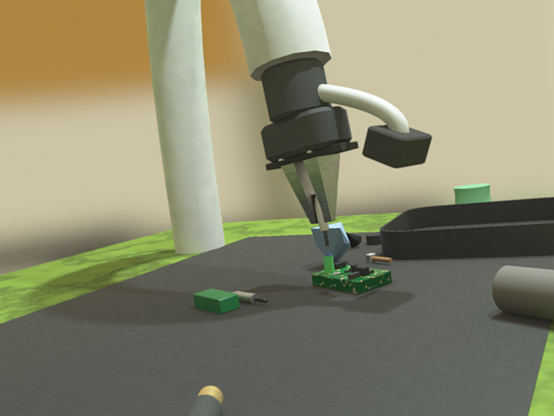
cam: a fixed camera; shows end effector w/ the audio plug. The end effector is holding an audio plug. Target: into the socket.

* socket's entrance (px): [327, 255]
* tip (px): [327, 246]
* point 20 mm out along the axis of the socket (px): [324, 232]
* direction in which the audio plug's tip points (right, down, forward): [0.20, 0.98, 0.02]
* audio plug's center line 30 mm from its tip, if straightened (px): [323, 211]
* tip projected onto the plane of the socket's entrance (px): [329, 254]
